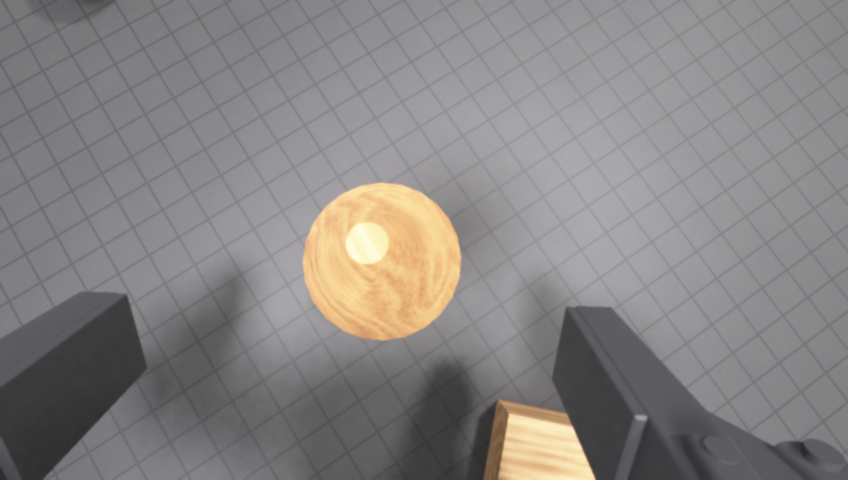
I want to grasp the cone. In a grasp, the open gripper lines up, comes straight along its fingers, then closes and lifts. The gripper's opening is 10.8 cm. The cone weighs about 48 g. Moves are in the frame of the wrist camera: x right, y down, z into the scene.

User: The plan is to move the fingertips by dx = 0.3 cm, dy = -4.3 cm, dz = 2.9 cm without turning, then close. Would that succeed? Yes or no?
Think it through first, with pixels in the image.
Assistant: Open fingertips: (208, 180) and (536, 192)
Their height above the table: 4.3 cm
Way in: clear.
The fingers overlap it by 2.1 cm from their tips.
They meet a corner or a slope.
That's too steep for friction to hold.
Answer: No

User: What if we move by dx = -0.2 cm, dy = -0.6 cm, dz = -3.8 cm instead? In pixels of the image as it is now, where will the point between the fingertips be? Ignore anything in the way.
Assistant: (294, 355)

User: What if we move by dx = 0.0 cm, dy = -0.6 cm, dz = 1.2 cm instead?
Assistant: (358, 306)

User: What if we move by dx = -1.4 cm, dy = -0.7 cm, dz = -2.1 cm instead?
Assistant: (261, 330)
